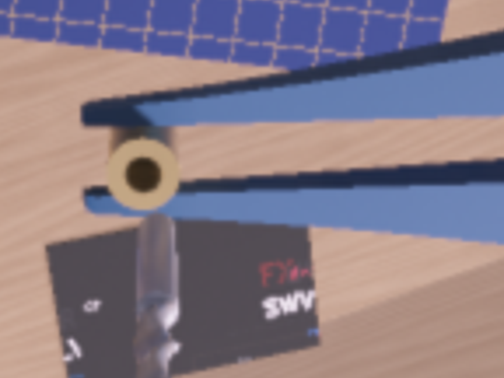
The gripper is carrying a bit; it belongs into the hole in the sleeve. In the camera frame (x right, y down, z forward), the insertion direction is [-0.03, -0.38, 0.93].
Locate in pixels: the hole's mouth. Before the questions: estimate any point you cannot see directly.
[143, 174]

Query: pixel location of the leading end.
[156, 229]

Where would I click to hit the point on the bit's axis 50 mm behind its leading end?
[157, 366]

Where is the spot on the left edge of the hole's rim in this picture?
[124, 174]

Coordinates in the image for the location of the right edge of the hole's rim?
[161, 175]

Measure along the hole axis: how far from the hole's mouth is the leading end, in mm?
14.1 mm

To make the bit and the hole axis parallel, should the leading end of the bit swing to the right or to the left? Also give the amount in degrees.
0.0 degrees

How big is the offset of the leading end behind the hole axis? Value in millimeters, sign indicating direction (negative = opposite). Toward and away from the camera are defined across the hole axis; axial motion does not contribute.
3.7

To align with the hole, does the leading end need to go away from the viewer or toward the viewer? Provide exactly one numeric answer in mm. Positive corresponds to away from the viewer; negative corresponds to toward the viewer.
-3.7
